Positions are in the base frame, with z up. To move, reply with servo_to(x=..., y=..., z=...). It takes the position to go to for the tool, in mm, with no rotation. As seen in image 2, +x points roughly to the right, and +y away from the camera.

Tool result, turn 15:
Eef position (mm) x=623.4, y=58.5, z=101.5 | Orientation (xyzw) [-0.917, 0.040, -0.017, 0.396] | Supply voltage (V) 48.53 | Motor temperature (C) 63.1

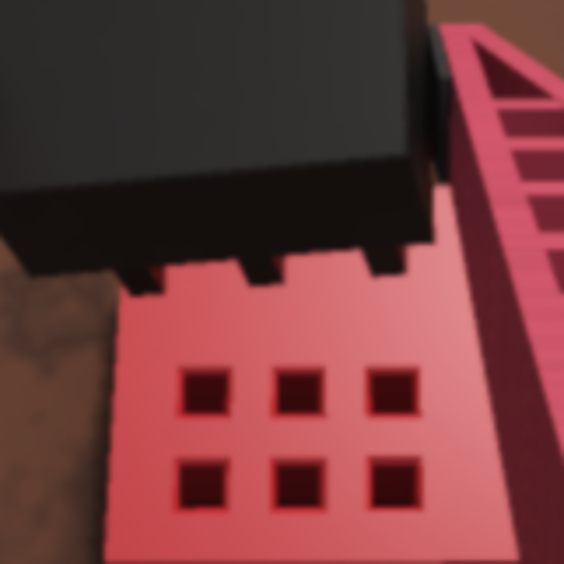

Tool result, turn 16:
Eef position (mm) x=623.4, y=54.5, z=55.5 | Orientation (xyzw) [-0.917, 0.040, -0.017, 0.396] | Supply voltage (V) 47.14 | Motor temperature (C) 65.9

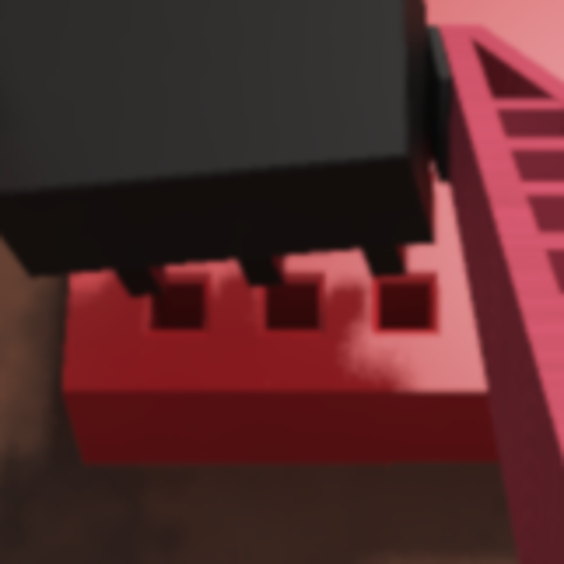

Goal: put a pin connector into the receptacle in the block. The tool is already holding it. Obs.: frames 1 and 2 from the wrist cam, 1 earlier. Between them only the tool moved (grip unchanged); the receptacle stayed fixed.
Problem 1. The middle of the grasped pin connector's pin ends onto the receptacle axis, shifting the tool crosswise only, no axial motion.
servo_to(x=625.8, y=57.3, z=55.5)
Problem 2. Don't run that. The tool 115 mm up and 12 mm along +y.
servo_to(x=623.4, y=66.5, z=170.5)
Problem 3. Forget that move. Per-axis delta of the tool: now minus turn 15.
x=0.0, y=-4.0, z=-46.0
